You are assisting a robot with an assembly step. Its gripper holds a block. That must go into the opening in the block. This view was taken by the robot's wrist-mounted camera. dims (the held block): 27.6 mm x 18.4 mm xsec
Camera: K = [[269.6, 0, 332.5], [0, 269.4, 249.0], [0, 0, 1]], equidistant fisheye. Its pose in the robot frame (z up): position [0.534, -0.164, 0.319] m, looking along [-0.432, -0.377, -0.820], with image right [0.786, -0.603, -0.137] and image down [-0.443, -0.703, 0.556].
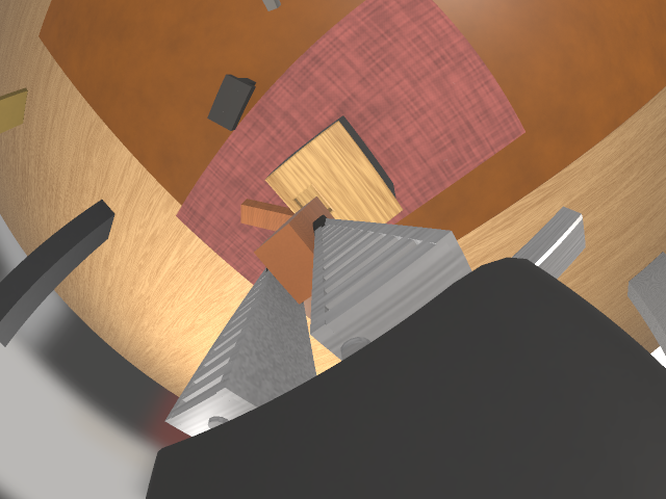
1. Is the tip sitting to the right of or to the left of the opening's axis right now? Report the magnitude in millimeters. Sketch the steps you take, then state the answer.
Tip at (319, 220), opening at (313, 205)
Gap along the axis ≈ 44.1 mm
Pushed straight in, it lands at (315, 205)
Its miss has a component of 1.7 px to the right
Scale that way ≈ 1.19 px/mm
Offset = 1.7 / 1.19 = 1.4 mm
=> Right, 1.4 mm
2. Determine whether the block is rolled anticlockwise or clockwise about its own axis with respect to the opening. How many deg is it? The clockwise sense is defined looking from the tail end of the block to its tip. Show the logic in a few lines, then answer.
Across its tip, its midline runs from (306, 204) to (331, 235)
Matched to the opening, that would run from (306, 204) to (331, 235)
So it's rolled about 0°
=> 0°
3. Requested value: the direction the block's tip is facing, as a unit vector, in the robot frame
[-0.23, -0.18, -0.96]
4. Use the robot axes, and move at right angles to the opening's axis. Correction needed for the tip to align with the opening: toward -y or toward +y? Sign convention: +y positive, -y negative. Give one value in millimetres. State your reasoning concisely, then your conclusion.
Move to the right ≈ -1.4 mm, along [0.75, -0.61, -0.25]
Move toward the bottom of the picture ≈ -0.1 mm, along [-0.58, -0.79, 0.20]
y: -1.4 × -0.61 + -0.1 × -0.79 = 0.9 mm
=> +0.9
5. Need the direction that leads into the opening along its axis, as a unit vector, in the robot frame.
[-0.32, 0.00, -0.95]
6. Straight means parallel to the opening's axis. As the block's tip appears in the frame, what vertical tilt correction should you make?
Tip tilted up
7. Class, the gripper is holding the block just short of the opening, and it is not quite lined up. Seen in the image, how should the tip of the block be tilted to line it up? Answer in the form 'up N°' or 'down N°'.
up 5°
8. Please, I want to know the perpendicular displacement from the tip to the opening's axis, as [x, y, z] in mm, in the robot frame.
[-1.0, 0.9, 0.3]
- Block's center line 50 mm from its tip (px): (308, 240)
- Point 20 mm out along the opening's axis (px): (314, 211)
